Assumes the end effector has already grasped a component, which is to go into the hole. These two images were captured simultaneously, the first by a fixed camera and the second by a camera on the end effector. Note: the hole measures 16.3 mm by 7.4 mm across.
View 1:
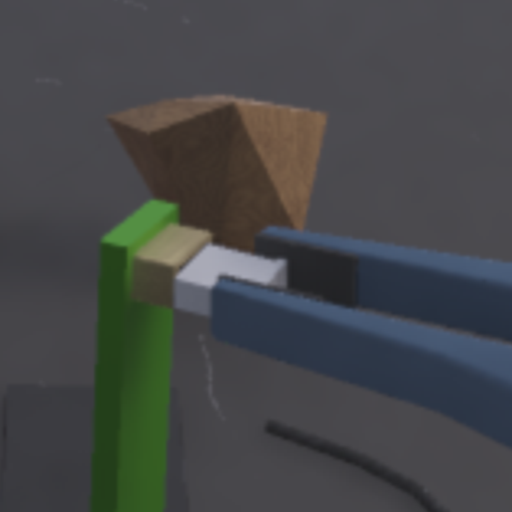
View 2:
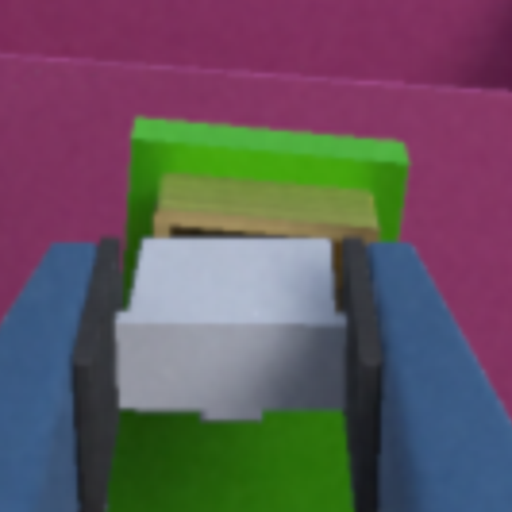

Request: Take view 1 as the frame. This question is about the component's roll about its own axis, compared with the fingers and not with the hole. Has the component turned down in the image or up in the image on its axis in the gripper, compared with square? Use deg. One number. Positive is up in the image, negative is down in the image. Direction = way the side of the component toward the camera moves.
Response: 0

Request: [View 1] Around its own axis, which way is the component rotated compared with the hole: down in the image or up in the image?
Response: Down

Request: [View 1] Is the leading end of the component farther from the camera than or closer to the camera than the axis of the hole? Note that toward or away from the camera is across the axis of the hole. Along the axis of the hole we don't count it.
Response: Closer

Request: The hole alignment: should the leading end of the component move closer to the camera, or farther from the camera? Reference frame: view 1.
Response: Farther

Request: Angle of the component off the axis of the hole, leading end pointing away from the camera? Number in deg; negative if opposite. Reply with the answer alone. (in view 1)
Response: 0
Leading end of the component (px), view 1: [190, 275]
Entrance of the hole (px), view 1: [193, 271]
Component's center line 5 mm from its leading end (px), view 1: [212, 281]
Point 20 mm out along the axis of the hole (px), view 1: [283, 292]
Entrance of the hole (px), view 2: [262, 274]
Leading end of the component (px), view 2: [237, 273]
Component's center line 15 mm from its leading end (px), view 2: [232, 351]
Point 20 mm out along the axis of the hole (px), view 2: [263, 378]
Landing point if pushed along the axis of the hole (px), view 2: [237, 272]
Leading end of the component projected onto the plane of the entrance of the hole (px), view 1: [188, 275]
